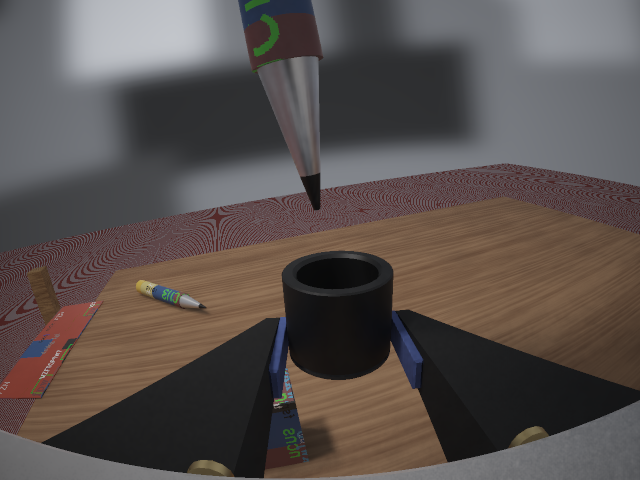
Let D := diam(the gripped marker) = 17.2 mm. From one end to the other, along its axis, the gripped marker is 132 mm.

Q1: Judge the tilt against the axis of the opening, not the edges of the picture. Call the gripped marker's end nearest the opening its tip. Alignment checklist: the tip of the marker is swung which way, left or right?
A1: right
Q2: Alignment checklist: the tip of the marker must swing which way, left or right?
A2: left
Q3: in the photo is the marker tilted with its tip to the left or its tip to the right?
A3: right
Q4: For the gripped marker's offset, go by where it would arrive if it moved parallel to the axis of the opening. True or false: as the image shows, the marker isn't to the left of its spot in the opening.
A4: False
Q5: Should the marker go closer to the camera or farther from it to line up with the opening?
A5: Closer
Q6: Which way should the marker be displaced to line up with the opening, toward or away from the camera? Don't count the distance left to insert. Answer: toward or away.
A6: toward
